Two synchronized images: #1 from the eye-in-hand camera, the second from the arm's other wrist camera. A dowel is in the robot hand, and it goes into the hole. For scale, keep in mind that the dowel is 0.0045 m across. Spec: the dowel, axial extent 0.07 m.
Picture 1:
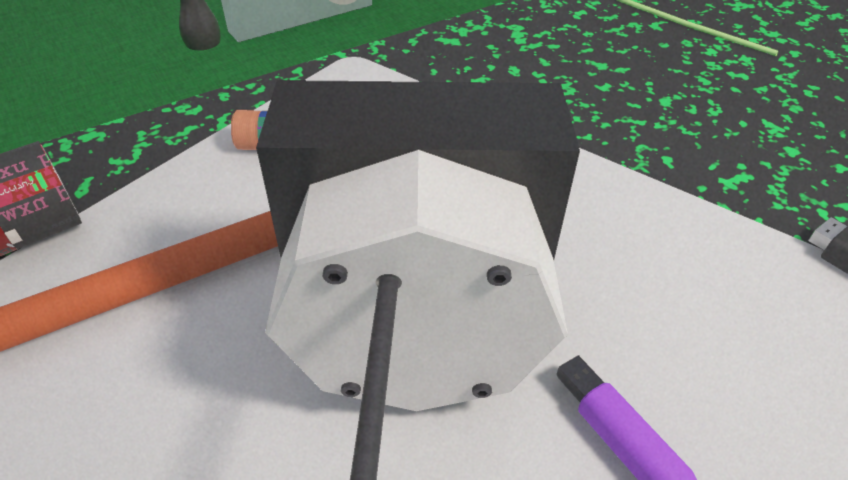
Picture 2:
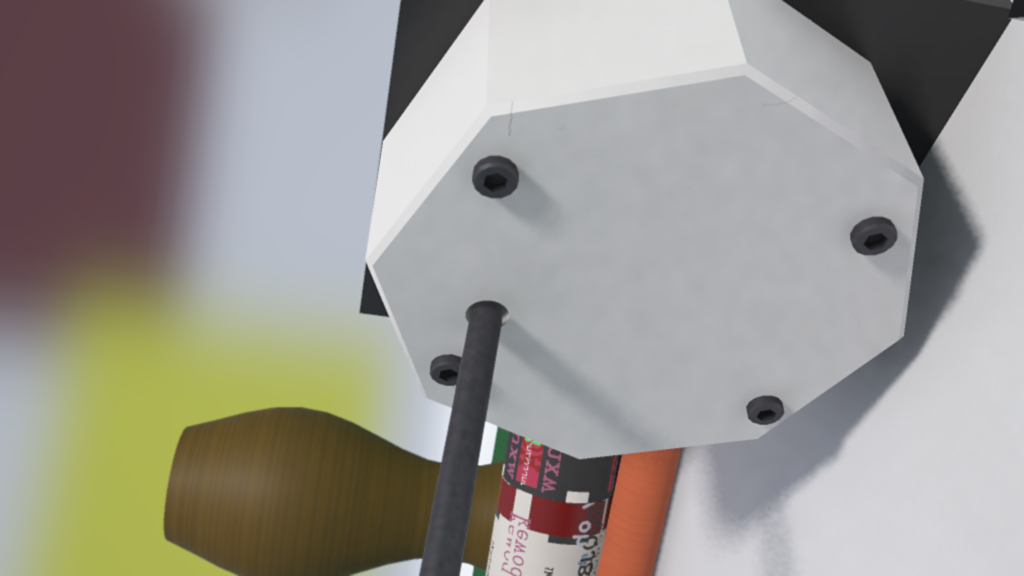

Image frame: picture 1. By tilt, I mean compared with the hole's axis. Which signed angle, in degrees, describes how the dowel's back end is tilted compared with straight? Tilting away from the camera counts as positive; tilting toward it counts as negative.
-6°
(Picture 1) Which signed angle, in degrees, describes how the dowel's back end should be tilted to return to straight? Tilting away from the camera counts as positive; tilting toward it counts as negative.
+6°
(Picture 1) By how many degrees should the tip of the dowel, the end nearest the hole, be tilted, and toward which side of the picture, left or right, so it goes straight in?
3° to the left
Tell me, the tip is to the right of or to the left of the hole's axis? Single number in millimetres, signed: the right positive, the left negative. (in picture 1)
0.0
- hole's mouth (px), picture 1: (388, 282)
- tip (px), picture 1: (388, 283)
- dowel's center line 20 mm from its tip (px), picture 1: (379, 352)
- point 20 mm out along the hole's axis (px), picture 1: (384, 358)
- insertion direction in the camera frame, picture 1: [0.00, -0.71, 0.70]
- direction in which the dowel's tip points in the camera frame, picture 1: [0.04, -0.63, 0.77]
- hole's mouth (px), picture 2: (487, 315)
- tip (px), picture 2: (486, 317)
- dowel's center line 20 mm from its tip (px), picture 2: (464, 440)
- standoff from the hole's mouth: 0.4 mm
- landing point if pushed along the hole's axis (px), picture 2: (486, 315)
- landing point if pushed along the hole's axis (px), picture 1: (388, 282)
